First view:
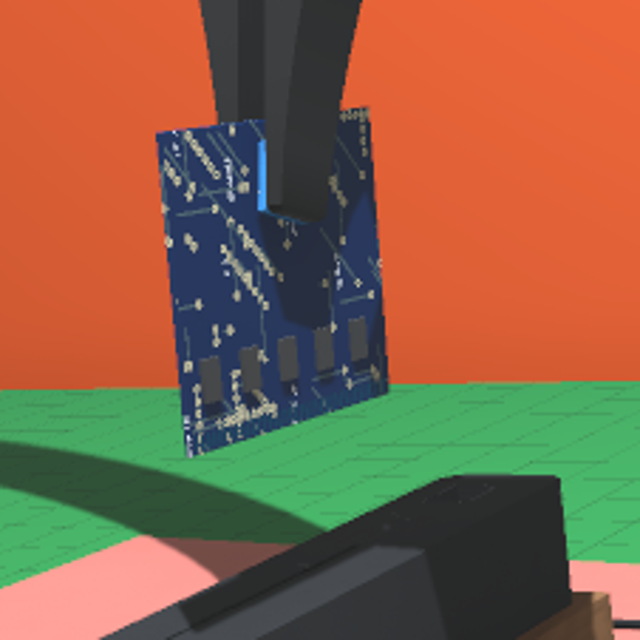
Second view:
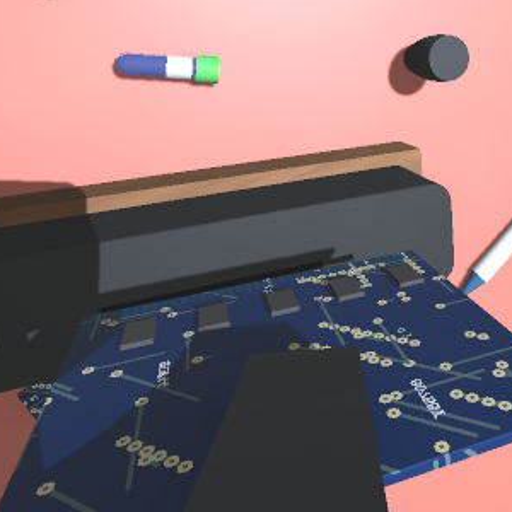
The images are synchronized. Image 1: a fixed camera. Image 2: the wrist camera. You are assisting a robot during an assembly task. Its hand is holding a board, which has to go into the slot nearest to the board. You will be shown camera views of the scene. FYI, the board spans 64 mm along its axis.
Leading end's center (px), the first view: (294, 423)
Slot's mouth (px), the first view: (266, 589)
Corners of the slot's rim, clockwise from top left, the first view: (164, 637), (351, 546), (357, 546), (172, 637)
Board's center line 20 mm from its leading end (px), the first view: (286, 330)
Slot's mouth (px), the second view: (235, 282)
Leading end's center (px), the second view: (263, 283)
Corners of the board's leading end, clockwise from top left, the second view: (92, 314), (405, 251), (406, 257), (93, 321)
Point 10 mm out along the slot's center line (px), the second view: (239, 297)
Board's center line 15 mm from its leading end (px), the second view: (272, 311)
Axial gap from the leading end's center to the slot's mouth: 39 mm
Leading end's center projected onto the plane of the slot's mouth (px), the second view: (242, 231)
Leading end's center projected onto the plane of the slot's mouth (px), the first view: (316, 596)
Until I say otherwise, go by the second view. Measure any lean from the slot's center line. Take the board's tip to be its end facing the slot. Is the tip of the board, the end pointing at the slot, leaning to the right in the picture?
Yes
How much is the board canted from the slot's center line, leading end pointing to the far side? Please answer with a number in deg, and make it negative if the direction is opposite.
2
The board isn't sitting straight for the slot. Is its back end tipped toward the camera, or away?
Toward
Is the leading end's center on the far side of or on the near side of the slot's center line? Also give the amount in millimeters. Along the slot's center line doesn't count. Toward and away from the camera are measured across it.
15 mm to the near side
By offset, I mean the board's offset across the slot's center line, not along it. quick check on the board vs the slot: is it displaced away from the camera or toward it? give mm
toward the camera, 15 mm
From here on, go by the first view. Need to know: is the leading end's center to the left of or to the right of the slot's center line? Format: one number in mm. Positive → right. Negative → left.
11
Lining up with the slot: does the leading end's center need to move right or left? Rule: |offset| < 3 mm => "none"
Left
